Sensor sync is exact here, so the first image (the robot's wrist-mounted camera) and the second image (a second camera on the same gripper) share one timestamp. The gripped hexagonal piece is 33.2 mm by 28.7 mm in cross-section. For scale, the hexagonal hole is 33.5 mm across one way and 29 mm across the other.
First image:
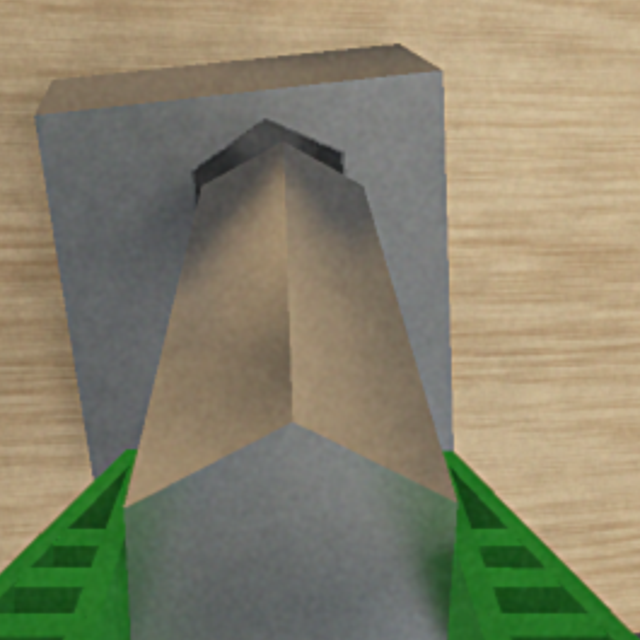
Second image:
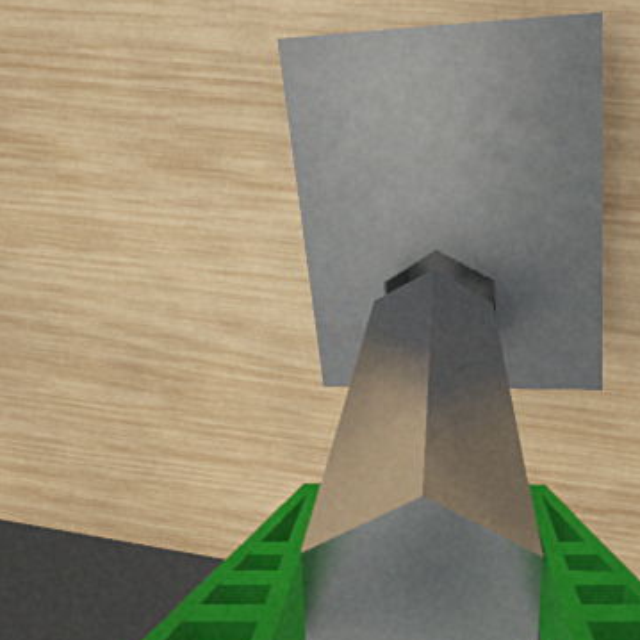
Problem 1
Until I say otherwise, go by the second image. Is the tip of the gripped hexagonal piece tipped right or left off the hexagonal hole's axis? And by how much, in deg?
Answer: left, 7°

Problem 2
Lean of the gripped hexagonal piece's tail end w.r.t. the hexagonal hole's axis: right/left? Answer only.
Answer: right

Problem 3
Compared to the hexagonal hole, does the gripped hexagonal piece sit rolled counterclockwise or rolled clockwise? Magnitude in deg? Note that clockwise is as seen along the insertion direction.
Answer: clockwise, 5°

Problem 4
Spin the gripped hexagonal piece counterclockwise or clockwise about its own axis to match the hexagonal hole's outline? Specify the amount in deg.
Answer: counterclockwise, 5°

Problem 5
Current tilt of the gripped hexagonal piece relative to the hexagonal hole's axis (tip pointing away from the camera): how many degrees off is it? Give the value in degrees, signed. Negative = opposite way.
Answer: 3

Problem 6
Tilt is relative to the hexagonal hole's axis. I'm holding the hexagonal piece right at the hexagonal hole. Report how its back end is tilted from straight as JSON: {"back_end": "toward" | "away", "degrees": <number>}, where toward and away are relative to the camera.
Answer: {"back_end": "toward", "degrees": 3}

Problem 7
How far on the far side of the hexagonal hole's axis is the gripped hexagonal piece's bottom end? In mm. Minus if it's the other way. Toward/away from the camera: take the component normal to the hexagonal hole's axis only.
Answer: 0.0

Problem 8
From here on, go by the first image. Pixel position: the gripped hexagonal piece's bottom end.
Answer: [282, 229]

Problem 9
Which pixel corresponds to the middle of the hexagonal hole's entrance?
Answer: [272, 202]

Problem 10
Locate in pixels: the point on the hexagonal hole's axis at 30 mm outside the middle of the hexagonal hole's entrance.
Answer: [297, 268]

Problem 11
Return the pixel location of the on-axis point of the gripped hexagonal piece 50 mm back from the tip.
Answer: [286, 389]

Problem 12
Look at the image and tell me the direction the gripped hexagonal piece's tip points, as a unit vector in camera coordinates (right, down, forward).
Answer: [-0.04, -0.26, 0.96]

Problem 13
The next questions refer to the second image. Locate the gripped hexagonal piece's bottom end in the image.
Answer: [432, 333]

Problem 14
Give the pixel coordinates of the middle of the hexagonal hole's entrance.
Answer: [440, 311]

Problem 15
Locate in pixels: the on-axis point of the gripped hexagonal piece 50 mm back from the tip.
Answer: [427, 459]

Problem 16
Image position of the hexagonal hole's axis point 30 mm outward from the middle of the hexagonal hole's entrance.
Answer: [421, 365]

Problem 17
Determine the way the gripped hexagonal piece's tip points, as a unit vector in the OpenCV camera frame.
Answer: [0.01, -0.27, 0.96]

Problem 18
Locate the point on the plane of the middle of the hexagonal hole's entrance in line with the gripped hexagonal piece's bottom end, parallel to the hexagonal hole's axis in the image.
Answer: [440, 311]

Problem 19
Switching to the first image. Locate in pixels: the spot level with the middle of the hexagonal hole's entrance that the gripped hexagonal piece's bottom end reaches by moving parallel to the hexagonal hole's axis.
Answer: [272, 202]
